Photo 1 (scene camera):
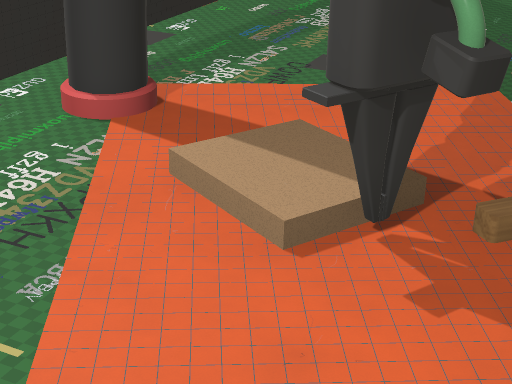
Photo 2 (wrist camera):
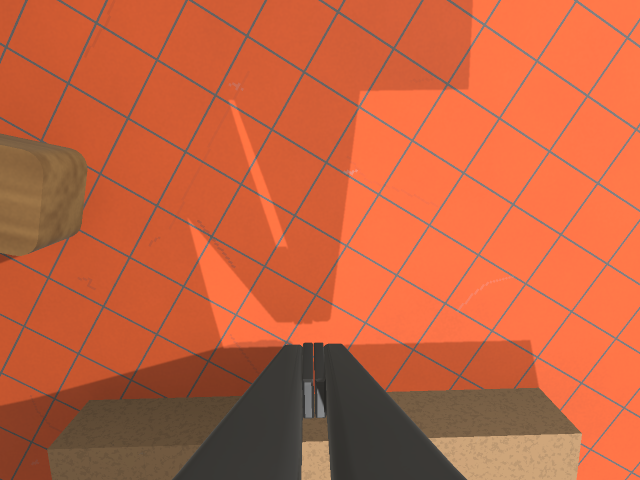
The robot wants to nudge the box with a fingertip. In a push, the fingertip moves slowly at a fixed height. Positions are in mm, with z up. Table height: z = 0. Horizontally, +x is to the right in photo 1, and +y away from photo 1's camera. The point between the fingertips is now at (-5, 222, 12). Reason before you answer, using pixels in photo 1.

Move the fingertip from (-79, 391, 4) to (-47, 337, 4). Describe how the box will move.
Center of mass: (292, 175)
Path: (261, 136) to (302, 160)
Looking along the push, its line passes 31 mm left of the center of mass.
Pushing on the left turns it clockwise.
Answer: It slides, and turns clockwise by about 10° (seen from above).
